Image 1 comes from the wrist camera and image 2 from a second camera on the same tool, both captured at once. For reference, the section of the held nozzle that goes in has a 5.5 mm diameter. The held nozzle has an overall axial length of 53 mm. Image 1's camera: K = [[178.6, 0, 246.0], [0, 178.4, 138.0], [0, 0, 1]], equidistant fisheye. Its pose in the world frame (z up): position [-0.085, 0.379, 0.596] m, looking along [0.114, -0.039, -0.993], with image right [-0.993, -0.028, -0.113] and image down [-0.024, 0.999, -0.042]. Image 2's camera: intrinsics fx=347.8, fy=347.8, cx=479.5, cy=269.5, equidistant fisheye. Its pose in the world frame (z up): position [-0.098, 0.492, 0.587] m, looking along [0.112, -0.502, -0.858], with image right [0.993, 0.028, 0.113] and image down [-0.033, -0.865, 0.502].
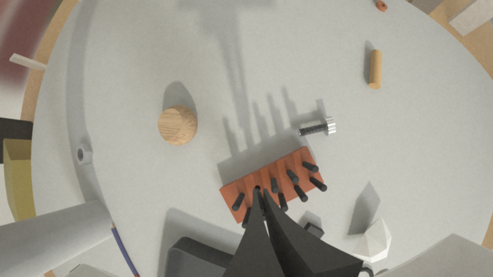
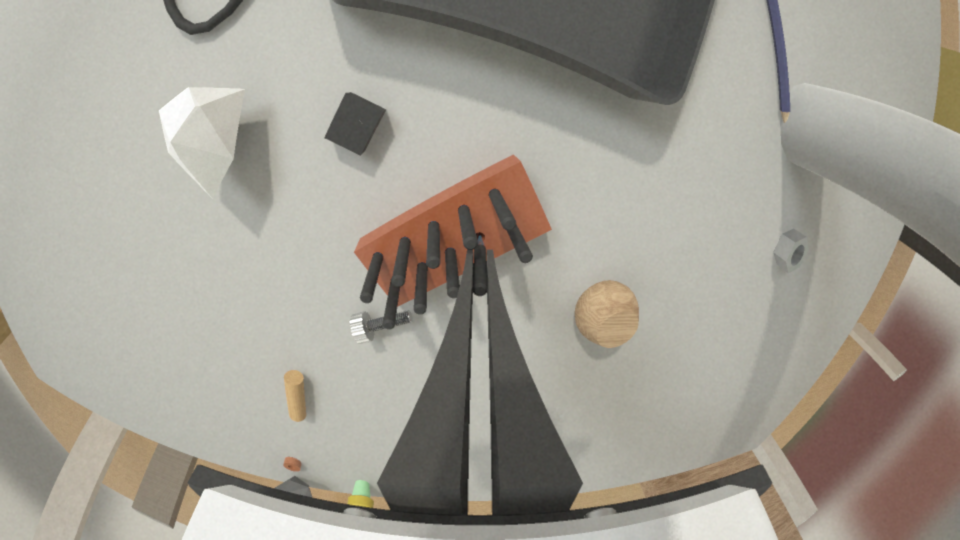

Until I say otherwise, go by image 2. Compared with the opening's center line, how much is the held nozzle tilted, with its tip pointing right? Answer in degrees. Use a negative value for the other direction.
6

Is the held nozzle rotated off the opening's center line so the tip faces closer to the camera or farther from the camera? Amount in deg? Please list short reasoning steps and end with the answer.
If it were straight, the held nozzle would be seen about 26° from end-on
It's seen about 22° from end-on
Its tail end leans 26 - 22 = 4° closer to the camera, so its tip points farther from the camera
So: farther, 4°

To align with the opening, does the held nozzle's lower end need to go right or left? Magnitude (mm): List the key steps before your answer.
Tip at (480, 236), opening at (479, 237)
Gap along the axis ≈ 0.2 mm
Pushed straight in, it lands at (480, 236)
Its miss has a component of 0.9 px right
Scale that way ≈ 2.0 px/mm
Offset = 0.9 / 2.0 = 0.4 mm
So: left, 0.4 mm
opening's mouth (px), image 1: (257, 188)
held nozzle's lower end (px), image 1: (257, 188)
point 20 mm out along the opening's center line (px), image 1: (256, 193)
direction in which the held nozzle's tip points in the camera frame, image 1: [0.00, -0.01, 1.00]
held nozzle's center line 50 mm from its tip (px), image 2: (479, 286)
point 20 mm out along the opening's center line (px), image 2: (484, 256)
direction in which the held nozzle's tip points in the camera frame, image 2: [0.00, -0.46, 0.89]
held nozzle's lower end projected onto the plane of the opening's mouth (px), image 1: (257, 188)

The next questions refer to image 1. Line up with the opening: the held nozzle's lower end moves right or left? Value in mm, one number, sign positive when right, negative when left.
0.3
